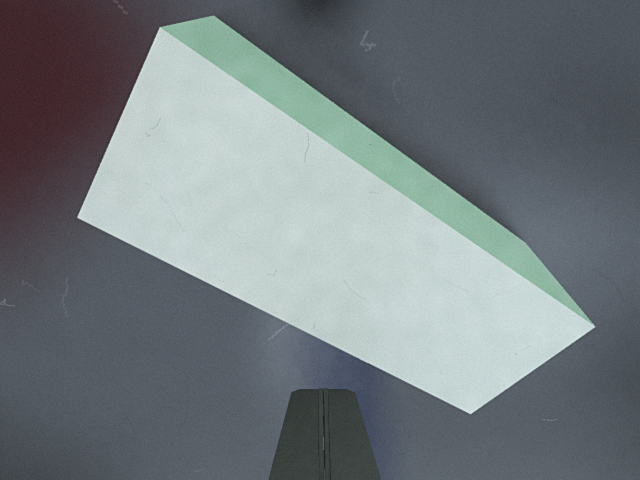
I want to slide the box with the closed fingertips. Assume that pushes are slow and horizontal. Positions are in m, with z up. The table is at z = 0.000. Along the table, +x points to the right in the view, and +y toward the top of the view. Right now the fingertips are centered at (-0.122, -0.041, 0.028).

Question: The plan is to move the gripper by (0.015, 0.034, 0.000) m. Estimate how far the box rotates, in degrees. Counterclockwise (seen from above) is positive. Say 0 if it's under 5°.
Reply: 21
